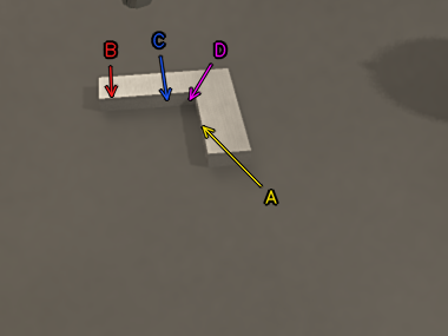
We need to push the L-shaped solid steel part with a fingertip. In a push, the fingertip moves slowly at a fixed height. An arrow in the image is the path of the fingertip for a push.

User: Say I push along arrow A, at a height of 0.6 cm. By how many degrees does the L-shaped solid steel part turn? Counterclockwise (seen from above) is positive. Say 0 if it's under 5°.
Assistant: 0
